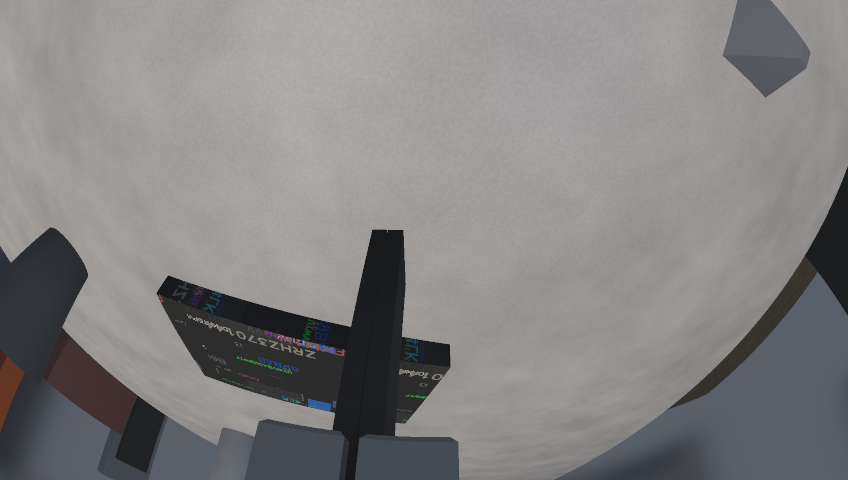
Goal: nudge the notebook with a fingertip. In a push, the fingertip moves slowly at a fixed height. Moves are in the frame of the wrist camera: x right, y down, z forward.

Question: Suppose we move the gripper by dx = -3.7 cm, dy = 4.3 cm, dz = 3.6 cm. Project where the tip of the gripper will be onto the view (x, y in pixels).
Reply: (315, 349)

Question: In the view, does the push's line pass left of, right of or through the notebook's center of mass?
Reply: Through it

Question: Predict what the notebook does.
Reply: It slides along with almost no turn.

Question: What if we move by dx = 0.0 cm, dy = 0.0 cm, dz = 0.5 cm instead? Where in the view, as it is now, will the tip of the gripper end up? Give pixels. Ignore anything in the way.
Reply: (392, 255)
